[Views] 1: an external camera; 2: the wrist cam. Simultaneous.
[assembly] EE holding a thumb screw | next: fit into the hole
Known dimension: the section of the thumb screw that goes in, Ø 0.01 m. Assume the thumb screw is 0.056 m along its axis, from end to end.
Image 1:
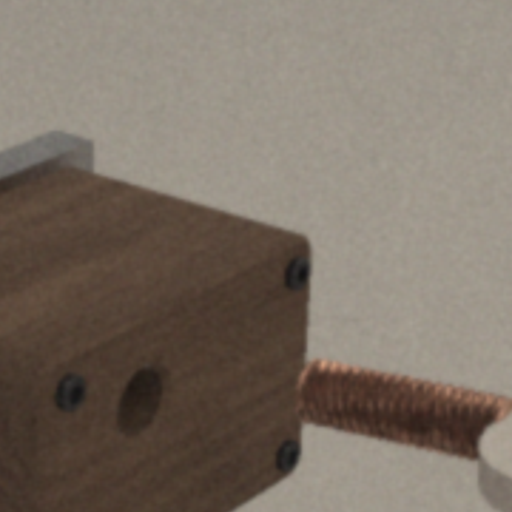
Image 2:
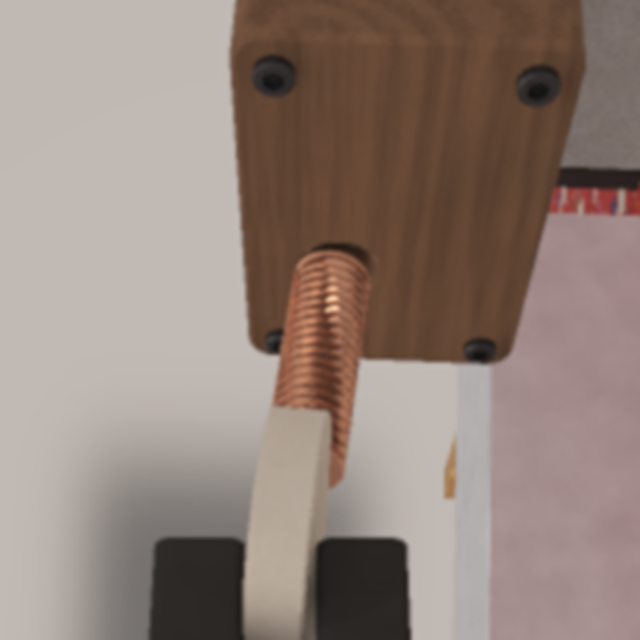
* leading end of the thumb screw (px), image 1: (309, 390)
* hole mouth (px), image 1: (145, 404)
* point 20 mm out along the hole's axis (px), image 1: (256, 446)
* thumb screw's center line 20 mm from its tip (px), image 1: (435, 417)
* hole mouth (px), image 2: (338, 271)
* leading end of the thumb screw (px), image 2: (332, 277)
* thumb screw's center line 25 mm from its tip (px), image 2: (309, 428)
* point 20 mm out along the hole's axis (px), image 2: (332, 383)
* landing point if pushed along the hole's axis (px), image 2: (337, 182)
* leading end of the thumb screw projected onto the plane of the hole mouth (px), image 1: (221, 359)
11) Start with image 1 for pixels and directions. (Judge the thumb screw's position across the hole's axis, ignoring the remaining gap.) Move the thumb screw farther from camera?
No
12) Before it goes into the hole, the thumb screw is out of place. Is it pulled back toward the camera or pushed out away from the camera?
Pushed out
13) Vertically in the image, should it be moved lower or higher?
Lower
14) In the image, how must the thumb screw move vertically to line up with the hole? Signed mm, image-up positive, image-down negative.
-10.2 mm
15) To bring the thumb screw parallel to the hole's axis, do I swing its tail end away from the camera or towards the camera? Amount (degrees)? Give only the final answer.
3° towards
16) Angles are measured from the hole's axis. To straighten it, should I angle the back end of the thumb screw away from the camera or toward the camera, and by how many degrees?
Toward the camera, 3 degrees
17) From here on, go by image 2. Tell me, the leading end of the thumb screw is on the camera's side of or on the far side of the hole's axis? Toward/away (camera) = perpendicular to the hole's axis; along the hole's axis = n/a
camera's side
